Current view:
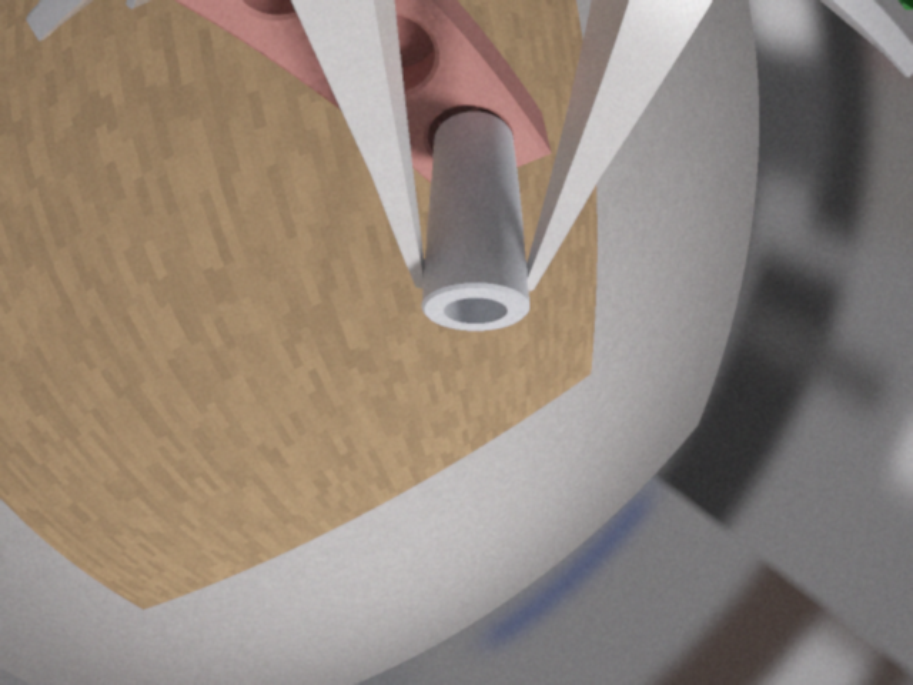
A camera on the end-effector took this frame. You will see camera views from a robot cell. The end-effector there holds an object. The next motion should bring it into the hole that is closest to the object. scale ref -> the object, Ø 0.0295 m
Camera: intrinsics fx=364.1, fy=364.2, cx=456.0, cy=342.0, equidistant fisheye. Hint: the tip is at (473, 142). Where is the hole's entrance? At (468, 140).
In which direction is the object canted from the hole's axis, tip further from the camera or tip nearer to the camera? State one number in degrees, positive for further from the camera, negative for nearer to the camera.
0
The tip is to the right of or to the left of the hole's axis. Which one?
Right
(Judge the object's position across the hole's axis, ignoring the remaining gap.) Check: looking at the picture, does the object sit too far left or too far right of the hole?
Too far right
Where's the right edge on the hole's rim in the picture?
(509, 140)
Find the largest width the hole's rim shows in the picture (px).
83 px
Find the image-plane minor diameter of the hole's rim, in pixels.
61 px
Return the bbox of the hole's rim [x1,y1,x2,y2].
[427, 107, 509, 168]
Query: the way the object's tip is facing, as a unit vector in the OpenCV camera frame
[0.02, -0.94, 0.33]
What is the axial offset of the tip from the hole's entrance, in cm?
0.08 cm
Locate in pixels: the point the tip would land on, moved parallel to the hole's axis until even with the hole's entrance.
(473, 141)
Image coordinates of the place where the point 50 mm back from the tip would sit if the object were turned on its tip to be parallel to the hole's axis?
(475, 249)
